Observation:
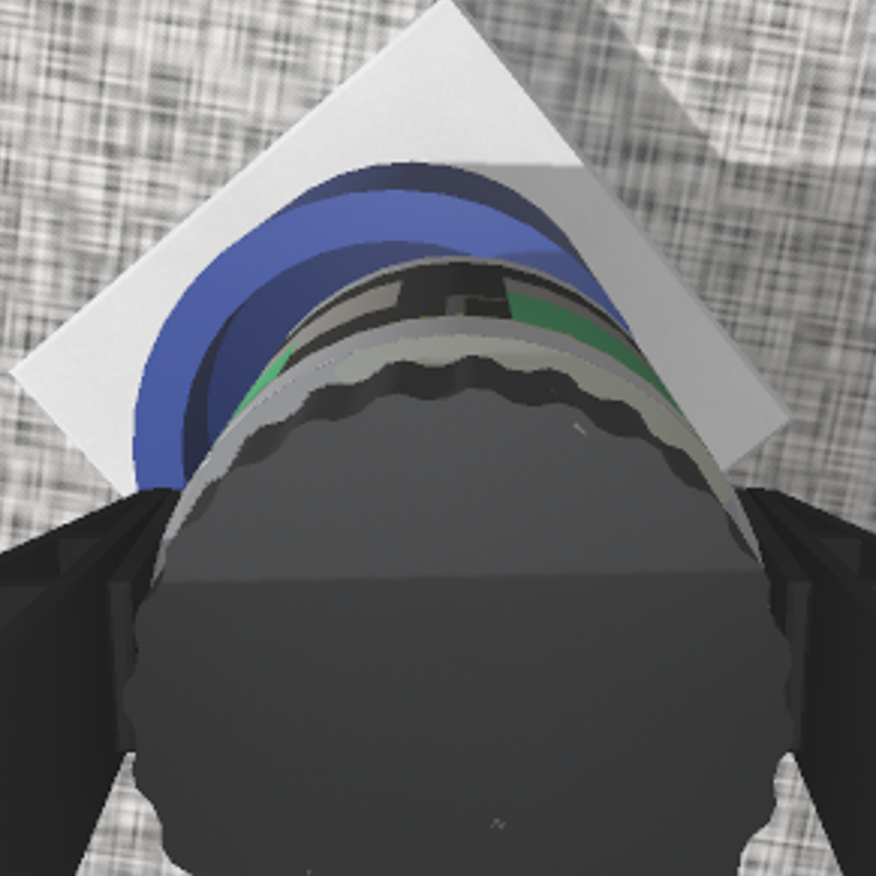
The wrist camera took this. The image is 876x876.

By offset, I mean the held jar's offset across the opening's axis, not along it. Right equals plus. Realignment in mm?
-7.4 mm
